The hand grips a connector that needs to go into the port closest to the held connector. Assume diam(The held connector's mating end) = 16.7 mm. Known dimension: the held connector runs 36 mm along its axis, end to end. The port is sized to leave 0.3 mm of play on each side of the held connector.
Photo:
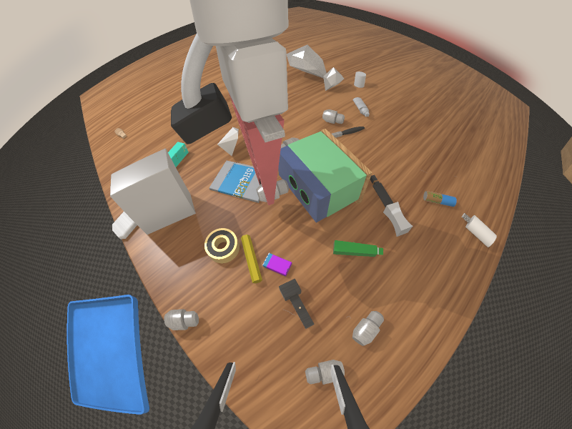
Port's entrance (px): (293, 182)
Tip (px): (287, 185)
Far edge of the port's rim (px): (290, 183)
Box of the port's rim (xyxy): [289, 176, 296, 189]
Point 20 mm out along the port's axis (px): (278, 189)
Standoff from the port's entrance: 8.1 mm
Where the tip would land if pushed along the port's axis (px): (293, 182)

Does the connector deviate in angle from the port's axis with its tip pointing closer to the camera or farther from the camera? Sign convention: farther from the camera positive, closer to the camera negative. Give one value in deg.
-5

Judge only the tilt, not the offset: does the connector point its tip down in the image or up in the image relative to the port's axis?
Down

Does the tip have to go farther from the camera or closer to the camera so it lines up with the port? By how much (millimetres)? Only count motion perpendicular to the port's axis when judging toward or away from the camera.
Can't tell exactly from this view: probably between 3.0 mm closer and 13.0 mm farther. A closer look or another angle would help.
